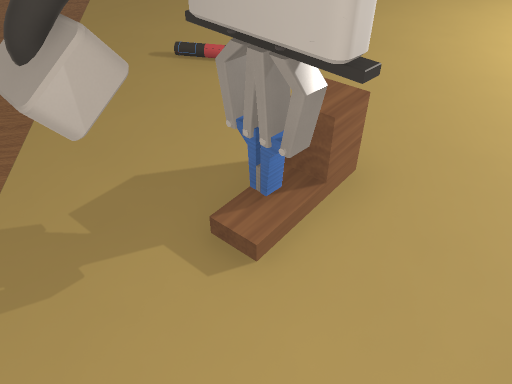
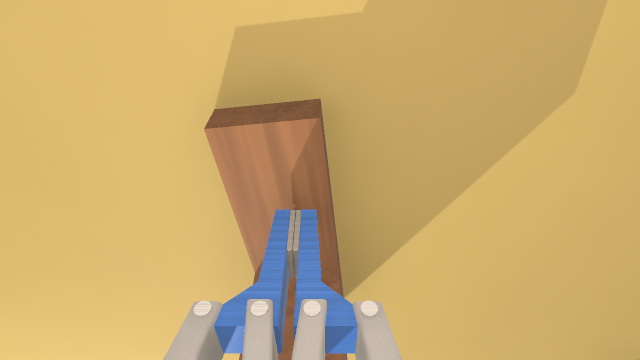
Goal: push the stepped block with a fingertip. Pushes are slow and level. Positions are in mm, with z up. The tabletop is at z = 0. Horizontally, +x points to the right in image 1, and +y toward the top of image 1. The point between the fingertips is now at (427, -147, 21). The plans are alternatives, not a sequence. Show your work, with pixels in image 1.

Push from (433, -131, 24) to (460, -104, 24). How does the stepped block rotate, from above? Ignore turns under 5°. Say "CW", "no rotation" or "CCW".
Center of mass: (309, 155)
Path: (274, 167) to (308, 145)
Looking along the push, its line passes 10 mm left of the center of mass.
Pushing on the left turns it clockwise.
Answer: CW

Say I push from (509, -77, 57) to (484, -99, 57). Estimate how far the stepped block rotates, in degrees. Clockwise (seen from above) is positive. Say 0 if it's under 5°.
Center of mass: (309, 155)
Path: (376, 87) to (347, 101)
Looking along the push, its line passes 2 mm left of the center of mass.
That leaves almost no lever to turn it.
Answer: 0
